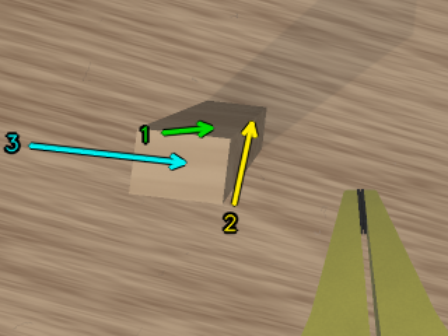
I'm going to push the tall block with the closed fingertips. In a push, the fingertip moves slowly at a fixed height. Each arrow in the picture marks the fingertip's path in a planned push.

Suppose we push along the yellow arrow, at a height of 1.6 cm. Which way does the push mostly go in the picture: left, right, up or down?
up

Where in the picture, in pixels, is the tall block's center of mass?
(213, 140)

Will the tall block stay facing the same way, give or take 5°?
No.
